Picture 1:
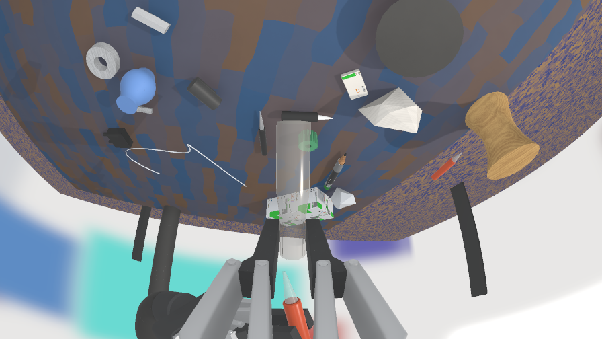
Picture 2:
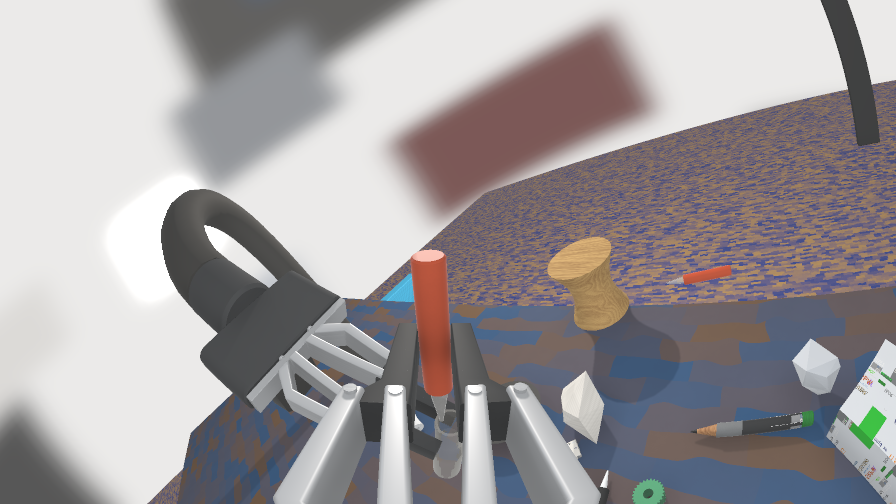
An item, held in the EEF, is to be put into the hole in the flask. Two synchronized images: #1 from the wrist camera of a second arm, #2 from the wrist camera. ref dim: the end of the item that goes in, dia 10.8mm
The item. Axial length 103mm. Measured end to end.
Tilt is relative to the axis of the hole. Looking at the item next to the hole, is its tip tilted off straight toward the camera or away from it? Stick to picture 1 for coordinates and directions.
Its tip is tilted off away from the camera.

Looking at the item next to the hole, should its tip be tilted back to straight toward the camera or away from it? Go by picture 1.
Its tip should be tilted back toward the camera.

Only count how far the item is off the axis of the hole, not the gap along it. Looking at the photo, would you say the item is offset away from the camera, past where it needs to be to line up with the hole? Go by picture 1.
No

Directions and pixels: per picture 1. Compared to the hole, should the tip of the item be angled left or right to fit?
Right.
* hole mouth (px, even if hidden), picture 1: (292, 254)
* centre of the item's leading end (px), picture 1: (283, 271)
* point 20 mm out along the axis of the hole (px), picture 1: (292, 275)
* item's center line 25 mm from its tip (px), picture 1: (290, 298)
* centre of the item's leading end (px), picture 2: (441, 420)
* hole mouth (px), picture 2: (450, 422)
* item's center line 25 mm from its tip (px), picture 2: (438, 390)
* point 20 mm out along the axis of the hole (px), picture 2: (451, 408)
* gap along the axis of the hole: 14.2 mm
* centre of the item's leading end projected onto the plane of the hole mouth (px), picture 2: (441, 429)
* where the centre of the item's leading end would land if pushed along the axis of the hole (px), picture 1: (283, 255)
